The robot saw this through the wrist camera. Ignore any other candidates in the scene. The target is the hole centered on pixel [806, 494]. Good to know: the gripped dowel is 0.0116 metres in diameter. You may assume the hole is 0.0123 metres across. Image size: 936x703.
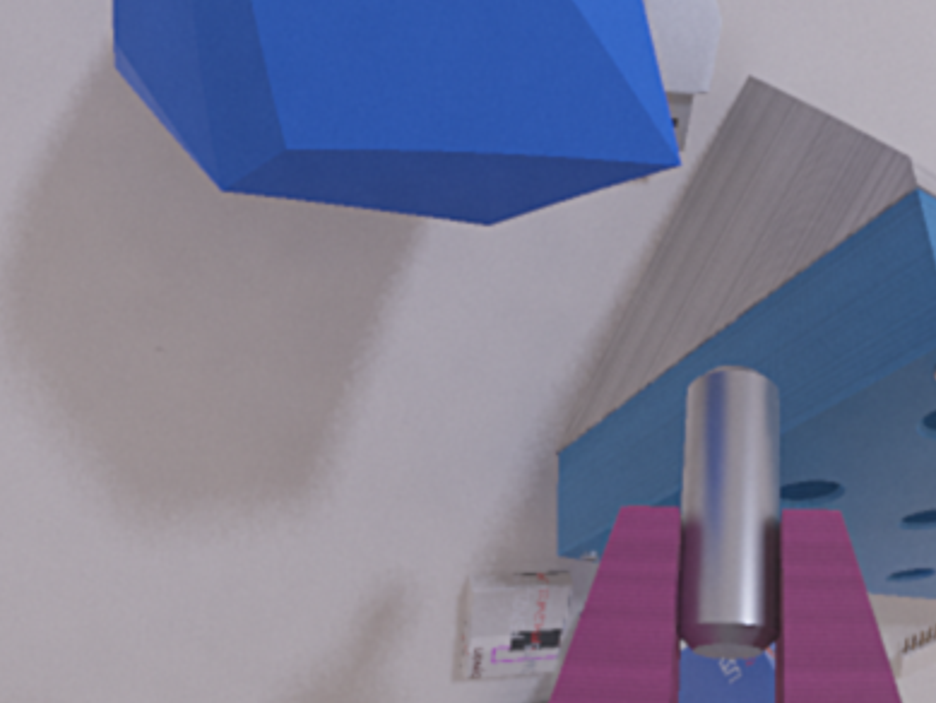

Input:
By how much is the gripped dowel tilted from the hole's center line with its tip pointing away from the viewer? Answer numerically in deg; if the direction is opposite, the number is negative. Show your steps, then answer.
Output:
Tip at (733, 381)
30 mm back along its center line: (728, 610)
If it were straight, that would be at (751, 614)
The difference has a component of 4.2 px toward the viewer
At about 1.8 px/mm, that's 4.2 / 1.8 = 2.3 mm
Its back end leans asin(2.3 / 30) = 4° that way, so its tip points away from the viewer
So: 4

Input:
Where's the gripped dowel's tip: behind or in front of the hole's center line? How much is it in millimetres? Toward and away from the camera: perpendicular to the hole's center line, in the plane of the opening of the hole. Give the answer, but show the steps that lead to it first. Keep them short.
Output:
Tip at (733, 381), hole at (806, 494)
Gap along the axis ≈ 0.6 mm
Pushed straight in, it lands at (733, 377)
Its miss has a component of 120.2 px toward the viewer
Scale that way ≈ 2.5 px/mm
Offset = 120.2 / 2.5 = 48.1 mm
So: In front, 48.1 mm

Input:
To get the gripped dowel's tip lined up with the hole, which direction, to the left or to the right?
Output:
Right

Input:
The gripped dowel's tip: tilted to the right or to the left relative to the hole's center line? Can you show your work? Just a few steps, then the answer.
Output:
Tip at (733, 381)
30 mm back along its center line: (728, 610)
If it were straight, that would be at (751, 614)
The difference has a component of 21.0 px to the left
At about 8.82 px/mm, that's 21.0 / 8.82 = 2.4 mm
Its back end leans asin(2.4 / 30) = 5° that way, so its tip points to the right
So: Right

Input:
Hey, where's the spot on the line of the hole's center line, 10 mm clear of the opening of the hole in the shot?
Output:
(811, 547)

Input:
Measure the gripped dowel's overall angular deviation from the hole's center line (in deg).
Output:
6 deg
